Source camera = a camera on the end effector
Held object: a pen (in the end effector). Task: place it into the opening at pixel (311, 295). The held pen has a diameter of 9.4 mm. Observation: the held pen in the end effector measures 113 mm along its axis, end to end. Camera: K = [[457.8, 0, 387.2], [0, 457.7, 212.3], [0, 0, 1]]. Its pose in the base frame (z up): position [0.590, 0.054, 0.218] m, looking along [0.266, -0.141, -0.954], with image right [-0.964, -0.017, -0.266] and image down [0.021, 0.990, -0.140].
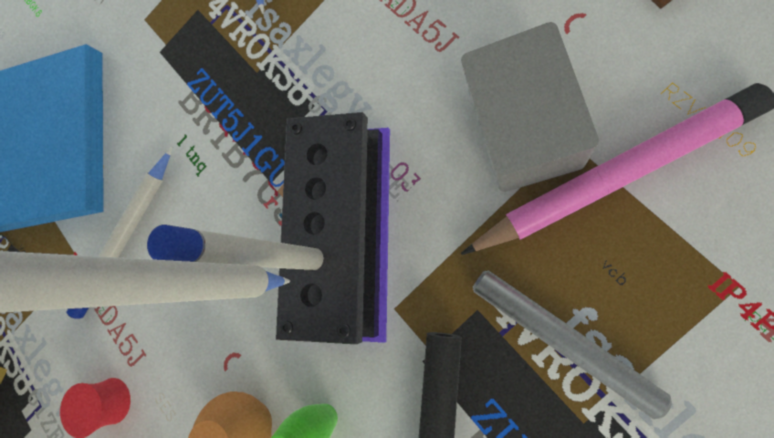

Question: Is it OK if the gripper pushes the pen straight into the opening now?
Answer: No. Move the pen 5.6 mm down in the image and 11.1 mm away from the camera. Then slide it straight in.
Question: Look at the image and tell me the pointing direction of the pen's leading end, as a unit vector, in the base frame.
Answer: [-0.03, 0.00, -1.00]
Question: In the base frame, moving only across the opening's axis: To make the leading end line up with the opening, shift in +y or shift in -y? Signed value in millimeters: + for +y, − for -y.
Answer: 6.2
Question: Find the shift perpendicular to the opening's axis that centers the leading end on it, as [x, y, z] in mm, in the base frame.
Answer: [10.8, 6.2, 0.0]
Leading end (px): (288, 281)
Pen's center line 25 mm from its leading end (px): (244, 281)
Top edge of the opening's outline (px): (310, 283)
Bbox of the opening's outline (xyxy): [300, 283, 321, 307]
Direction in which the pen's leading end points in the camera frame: [0.30, 0.14, 0.94]
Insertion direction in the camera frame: [0.27, 0.14, 0.95]
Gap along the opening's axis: 41.6 mm
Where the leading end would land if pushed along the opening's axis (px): (335, 280)
